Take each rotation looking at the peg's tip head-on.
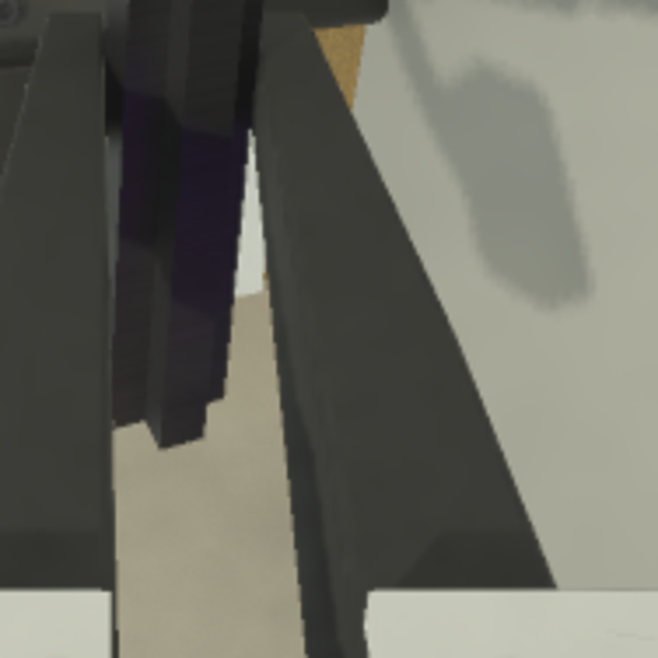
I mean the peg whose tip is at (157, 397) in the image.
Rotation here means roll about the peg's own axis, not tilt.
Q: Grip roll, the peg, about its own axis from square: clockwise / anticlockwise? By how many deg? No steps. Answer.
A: 20° clockwise
